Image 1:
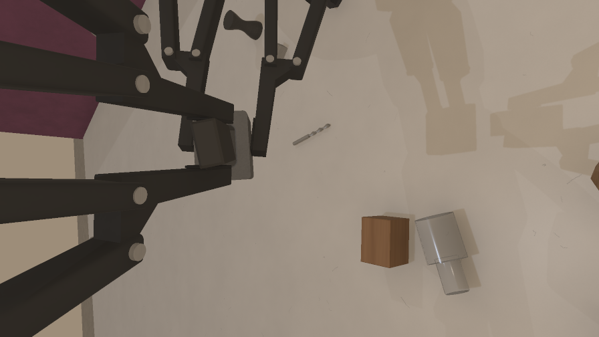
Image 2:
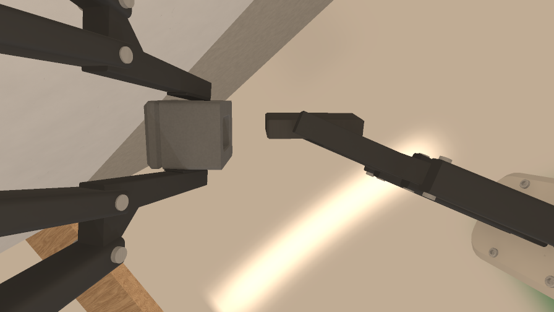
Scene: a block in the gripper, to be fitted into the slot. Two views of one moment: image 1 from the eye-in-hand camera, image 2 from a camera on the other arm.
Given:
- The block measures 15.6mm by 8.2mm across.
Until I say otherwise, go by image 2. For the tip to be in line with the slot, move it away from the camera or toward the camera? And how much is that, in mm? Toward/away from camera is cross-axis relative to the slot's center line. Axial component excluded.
toward, 0.6 mm
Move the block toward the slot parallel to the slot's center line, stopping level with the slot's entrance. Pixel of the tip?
(227, 124)
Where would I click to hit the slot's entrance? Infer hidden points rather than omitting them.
(226, 132)
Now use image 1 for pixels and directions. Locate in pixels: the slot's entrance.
(221, 146)
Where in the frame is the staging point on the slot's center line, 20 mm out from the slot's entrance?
(214, 141)
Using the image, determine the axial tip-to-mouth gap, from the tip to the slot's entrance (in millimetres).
17.0 mm
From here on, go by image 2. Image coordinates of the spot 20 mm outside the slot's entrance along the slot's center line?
(272, 132)
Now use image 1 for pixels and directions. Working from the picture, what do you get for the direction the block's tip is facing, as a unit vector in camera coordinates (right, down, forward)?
[-0.08, -0.06, 0.99]
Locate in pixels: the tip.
(223, 144)
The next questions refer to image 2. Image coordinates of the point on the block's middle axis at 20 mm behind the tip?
(311, 125)
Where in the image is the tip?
(266, 125)
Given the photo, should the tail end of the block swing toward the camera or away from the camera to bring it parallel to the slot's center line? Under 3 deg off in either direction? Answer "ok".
toward
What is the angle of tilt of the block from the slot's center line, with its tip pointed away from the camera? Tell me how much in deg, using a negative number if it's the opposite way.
-5
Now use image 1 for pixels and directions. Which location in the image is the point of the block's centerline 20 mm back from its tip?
(216, 143)
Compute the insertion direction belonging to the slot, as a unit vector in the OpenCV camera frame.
[-0.07, 0.03, 1.00]
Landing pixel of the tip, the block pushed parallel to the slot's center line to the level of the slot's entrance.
(228, 147)
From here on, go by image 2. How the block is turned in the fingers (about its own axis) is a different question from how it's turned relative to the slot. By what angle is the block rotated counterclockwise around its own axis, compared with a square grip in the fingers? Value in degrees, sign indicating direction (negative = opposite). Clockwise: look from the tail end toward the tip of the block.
14
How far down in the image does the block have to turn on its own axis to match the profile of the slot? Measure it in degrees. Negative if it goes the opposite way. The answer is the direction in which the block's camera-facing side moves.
-8
